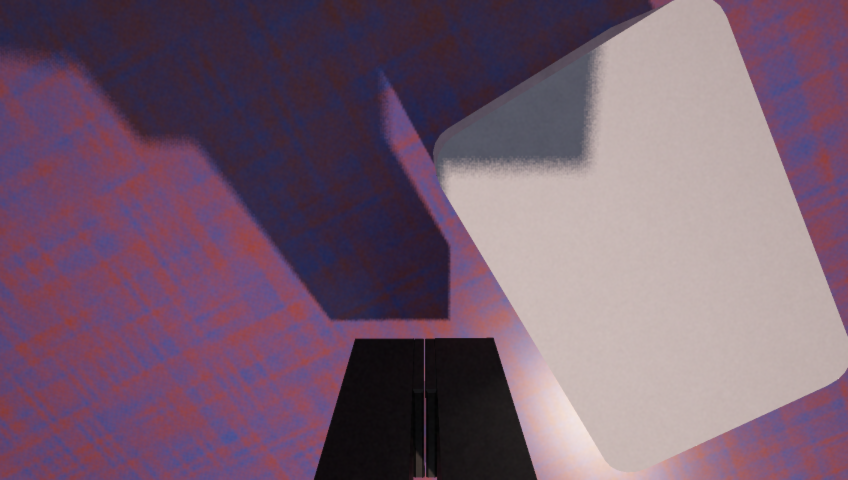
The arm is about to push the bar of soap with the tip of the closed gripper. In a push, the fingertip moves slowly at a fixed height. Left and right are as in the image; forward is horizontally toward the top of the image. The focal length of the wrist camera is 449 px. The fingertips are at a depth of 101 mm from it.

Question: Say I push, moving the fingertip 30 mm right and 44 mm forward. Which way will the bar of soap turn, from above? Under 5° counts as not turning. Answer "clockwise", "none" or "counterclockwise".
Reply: clockwise
